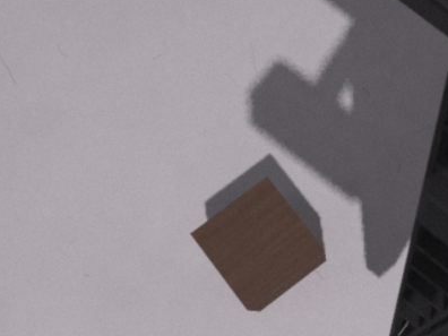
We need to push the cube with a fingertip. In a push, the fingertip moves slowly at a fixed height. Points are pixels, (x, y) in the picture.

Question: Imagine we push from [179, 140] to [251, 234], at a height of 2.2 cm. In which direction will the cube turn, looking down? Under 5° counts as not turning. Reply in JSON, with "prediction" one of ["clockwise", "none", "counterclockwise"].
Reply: {"prediction": "none"}
